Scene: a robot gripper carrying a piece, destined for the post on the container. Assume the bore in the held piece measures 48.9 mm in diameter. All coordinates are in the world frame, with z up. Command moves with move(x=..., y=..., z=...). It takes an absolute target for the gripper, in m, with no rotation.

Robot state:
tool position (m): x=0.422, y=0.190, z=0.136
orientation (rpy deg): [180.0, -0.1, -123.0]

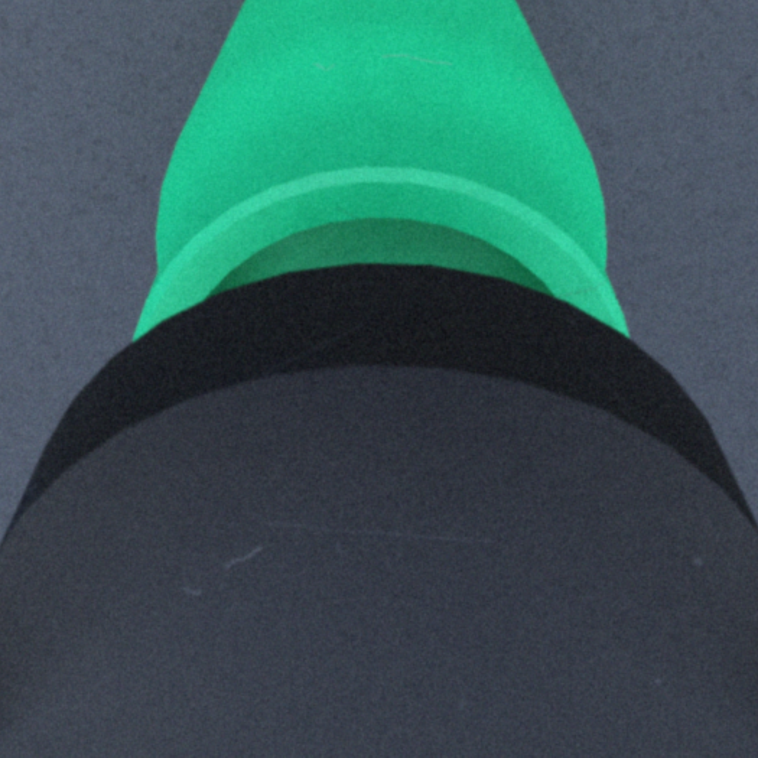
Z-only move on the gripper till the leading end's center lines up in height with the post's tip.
move(x=0.422, y=0.190, z=0.115)
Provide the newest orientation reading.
[180.0, -0.1, -123.0]
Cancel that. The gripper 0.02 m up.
move(x=0.422, y=0.190, z=0.156)
